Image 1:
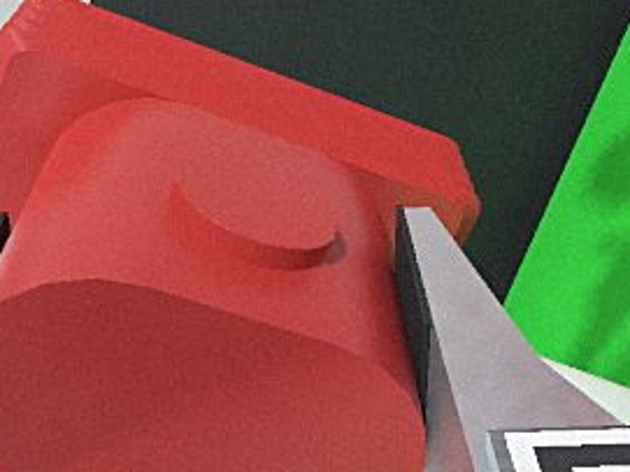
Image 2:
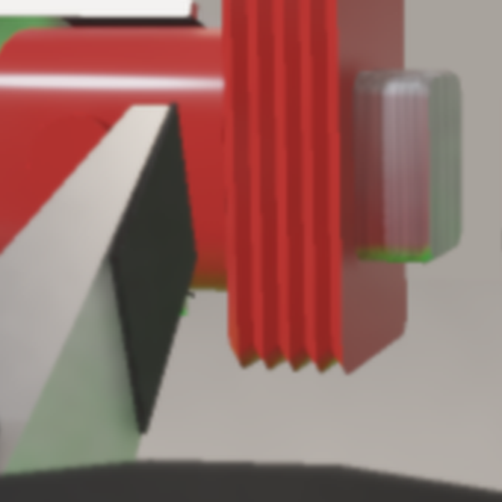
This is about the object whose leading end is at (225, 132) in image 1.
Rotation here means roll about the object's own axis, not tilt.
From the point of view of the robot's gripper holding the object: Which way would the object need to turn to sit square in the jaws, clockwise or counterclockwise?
Counterclockwise
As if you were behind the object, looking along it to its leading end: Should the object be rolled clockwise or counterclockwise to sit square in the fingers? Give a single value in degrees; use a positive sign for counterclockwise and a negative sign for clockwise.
22
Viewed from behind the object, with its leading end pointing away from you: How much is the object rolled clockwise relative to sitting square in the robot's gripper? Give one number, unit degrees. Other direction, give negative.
22
